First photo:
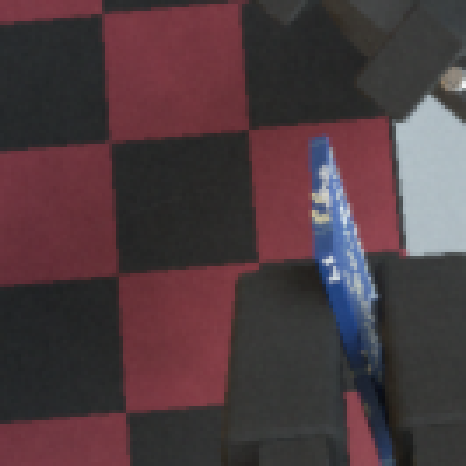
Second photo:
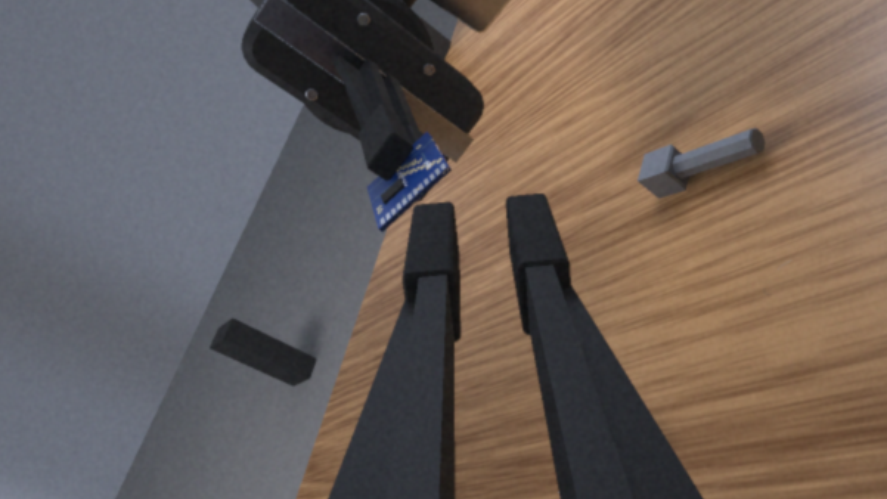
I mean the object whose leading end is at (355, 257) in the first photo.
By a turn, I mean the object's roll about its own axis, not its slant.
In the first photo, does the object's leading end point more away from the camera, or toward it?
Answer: Away
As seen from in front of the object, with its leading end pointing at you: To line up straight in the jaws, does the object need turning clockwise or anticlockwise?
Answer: Anticlockwise
